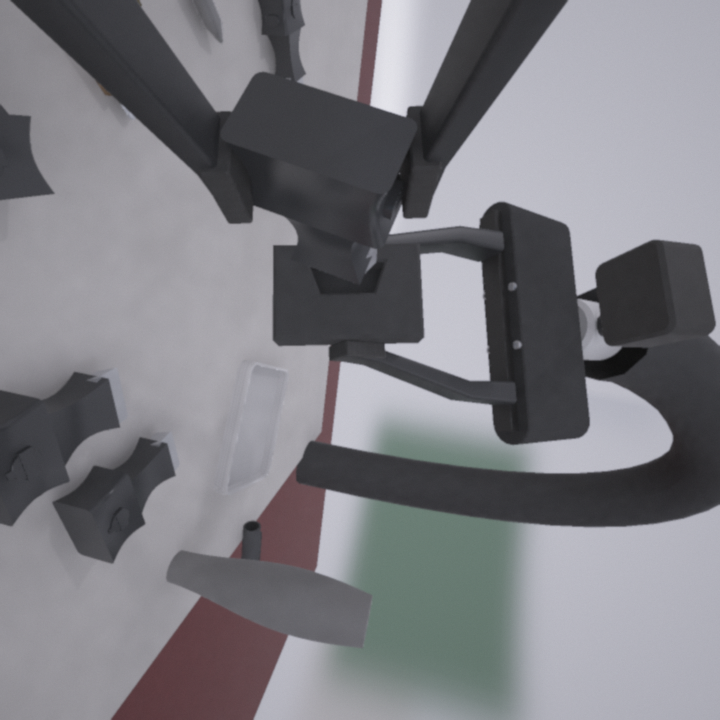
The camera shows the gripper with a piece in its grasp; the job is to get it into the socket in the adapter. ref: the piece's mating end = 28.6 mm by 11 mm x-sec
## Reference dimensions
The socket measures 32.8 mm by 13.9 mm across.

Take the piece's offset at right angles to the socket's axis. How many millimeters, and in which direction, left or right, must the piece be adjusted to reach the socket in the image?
4.1 mm, right
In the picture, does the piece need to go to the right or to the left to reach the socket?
It needs to go to the right.
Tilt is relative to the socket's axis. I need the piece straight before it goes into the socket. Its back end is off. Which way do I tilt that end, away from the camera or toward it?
Toward the camera.
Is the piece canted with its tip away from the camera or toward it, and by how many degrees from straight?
Tip toward the camera, 6°
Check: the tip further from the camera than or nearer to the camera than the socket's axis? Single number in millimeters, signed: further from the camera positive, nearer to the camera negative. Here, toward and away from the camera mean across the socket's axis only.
0.3
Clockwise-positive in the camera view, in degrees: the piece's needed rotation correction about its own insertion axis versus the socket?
-24°
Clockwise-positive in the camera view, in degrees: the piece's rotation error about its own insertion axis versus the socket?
24°
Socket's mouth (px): (346, 277)
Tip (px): (336, 263)
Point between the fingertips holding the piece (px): (327, 194)
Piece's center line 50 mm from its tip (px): (324, 169)
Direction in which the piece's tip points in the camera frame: [0.00, 0.24, 0.97]
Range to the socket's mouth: 16.7 cm
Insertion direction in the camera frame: [-0.04, 0.13, 0.99]
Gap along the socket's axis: 15.2 mm
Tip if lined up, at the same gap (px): (347, 263)
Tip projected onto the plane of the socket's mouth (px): (337, 276)
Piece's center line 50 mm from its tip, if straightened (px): (331, 188)
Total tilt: 7°
